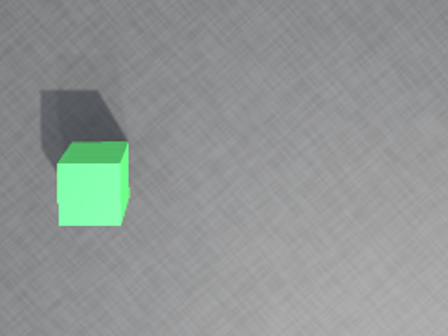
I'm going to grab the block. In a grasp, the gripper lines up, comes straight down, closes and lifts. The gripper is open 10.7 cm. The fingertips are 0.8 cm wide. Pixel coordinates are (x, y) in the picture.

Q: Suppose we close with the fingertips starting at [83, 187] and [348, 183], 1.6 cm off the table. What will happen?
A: A finger hits the block on the way in.
